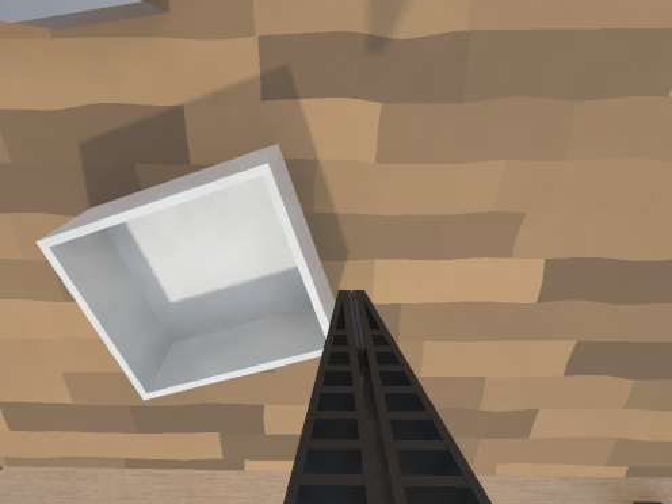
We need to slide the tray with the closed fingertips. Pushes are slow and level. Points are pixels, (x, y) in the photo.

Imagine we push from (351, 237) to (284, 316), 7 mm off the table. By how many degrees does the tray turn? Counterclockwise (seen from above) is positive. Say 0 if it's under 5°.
-32
